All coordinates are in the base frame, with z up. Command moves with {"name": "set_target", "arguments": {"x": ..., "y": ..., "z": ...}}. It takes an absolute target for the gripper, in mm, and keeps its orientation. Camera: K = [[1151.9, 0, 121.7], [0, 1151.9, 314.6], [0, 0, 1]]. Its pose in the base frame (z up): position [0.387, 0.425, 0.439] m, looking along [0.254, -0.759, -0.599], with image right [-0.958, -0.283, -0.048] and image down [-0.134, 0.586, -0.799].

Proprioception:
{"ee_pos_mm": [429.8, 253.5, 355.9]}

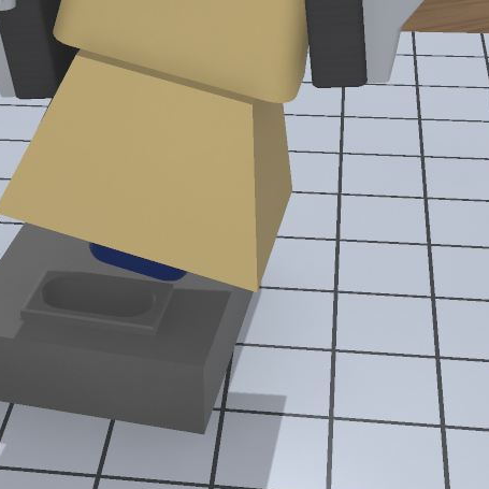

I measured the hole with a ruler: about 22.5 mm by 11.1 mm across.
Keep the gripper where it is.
{"name": "set_target", "arguments": {"x": 429.8, "y": 253.5, "z": 355.9}}
